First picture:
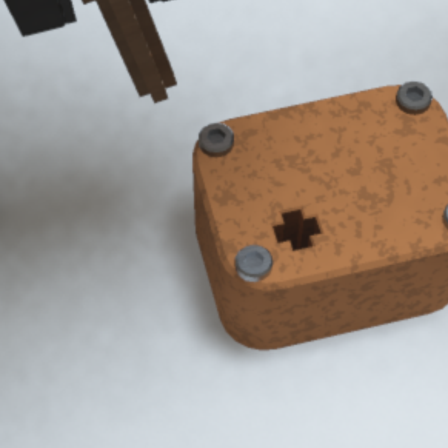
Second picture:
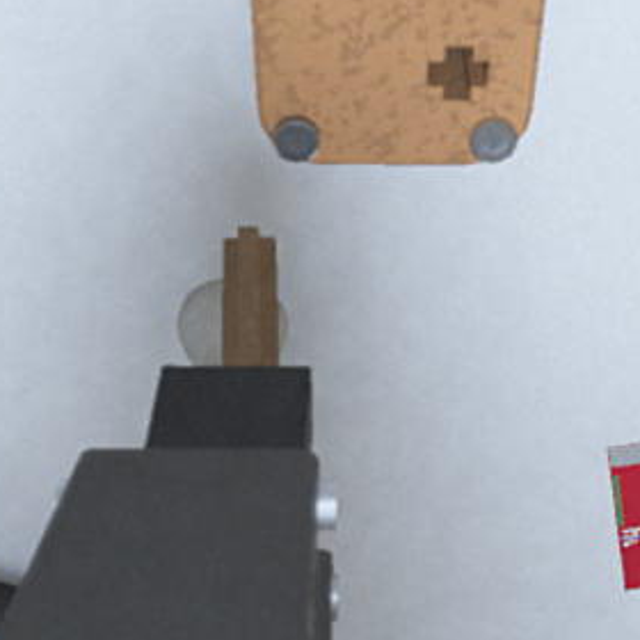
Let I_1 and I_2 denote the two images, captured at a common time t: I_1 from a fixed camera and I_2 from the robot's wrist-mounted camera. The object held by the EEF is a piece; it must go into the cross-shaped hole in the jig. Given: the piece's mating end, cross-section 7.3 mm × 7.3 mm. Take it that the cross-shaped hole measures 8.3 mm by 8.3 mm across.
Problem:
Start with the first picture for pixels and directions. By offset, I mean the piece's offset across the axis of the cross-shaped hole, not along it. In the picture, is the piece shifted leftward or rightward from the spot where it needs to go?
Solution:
It's shifted leftward.
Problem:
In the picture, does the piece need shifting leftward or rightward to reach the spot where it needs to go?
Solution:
It needs shifting rightward.
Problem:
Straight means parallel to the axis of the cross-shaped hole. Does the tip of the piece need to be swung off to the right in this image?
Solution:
No.
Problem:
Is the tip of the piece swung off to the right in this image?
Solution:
Yes.
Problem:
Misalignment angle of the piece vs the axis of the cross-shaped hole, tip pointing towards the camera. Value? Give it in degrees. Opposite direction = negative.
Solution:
-7
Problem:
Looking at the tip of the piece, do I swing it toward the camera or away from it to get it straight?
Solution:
Toward
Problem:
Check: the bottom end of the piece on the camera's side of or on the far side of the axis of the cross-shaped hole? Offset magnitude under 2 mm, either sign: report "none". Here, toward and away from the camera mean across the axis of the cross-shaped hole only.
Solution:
Far side
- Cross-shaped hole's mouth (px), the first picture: [296, 228]
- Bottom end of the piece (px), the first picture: [156, 84]
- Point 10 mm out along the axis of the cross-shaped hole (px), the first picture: [299, 199]
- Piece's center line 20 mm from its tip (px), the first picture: [130, 22]
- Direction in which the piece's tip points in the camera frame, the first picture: [0.19, 0.33, 0.93]
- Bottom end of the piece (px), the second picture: [250, 243]
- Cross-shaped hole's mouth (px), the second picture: [457, 75]
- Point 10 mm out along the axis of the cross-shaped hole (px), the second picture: [462, 113]
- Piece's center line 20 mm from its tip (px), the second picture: [250, 359]
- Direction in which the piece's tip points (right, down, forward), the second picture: [-0.07, -0.79, 0.61]
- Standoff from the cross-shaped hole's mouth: 12.9 mm
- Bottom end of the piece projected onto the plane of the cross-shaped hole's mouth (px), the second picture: [256, 191]
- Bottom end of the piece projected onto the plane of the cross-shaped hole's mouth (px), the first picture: [160, 127]
